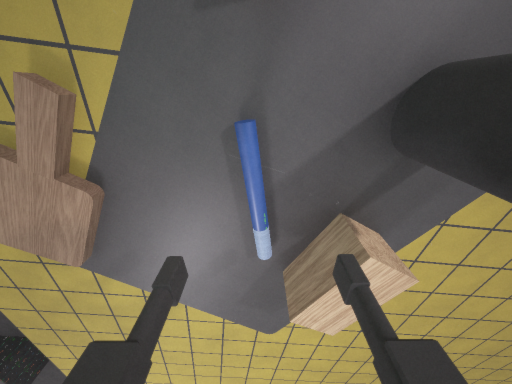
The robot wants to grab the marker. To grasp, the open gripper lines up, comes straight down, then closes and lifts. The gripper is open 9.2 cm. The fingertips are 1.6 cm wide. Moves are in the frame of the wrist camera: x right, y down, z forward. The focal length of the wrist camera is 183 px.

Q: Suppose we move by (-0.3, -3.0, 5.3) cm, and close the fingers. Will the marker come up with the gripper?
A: No

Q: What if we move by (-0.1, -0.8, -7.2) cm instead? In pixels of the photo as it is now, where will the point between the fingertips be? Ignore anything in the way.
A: (263, 357)

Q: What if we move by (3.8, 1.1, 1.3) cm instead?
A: (313, 274)

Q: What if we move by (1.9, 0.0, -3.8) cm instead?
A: (307, 301)

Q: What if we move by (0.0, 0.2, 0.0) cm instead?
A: (259, 268)

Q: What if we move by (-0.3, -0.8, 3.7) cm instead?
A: (254, 237)

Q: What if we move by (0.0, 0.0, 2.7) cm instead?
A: (259, 251)

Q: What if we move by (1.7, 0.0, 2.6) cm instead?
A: (281, 251)
